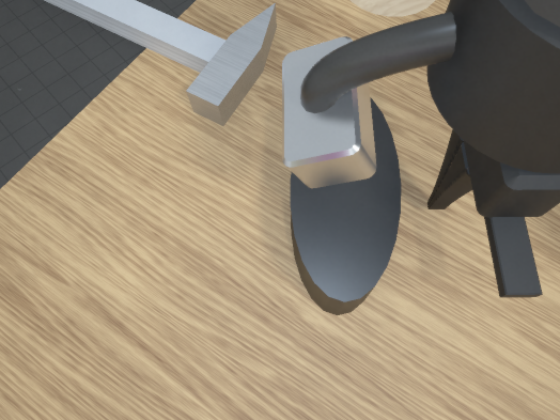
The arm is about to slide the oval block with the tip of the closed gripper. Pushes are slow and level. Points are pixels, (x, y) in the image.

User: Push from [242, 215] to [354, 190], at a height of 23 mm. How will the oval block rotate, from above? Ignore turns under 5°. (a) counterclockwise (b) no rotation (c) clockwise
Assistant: b
